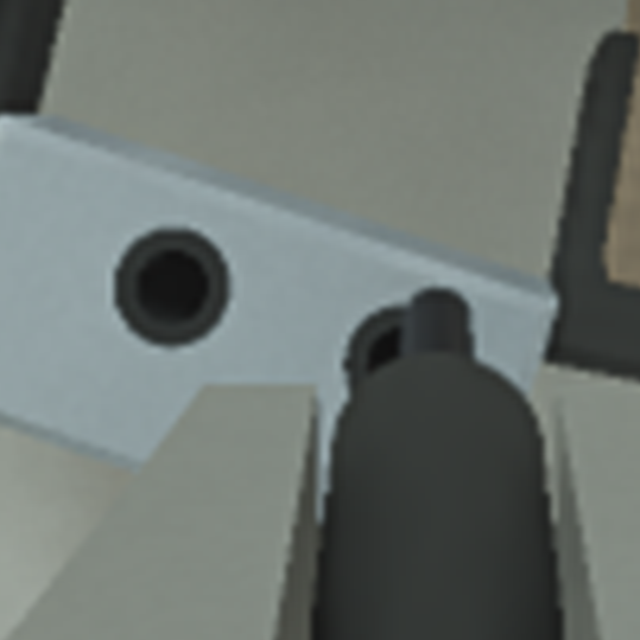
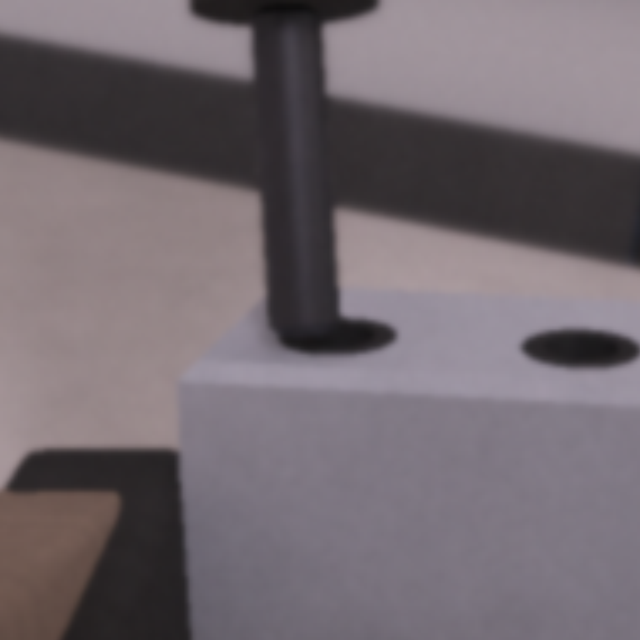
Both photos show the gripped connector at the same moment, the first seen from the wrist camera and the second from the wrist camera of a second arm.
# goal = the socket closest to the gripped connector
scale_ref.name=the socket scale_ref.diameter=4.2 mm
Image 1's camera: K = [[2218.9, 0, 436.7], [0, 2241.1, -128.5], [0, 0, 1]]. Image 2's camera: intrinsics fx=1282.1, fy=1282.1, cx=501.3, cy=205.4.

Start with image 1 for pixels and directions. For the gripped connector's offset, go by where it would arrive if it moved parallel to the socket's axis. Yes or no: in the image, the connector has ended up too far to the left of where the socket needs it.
No
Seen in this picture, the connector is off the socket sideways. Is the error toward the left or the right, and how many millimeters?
Toward the right, 2.0 mm
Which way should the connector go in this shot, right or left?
It should go left.
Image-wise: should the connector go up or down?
Down
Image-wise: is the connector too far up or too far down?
Too far up
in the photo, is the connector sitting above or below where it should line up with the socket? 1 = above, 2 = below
1
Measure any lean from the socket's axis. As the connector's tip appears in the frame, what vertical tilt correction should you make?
Tip tilted down
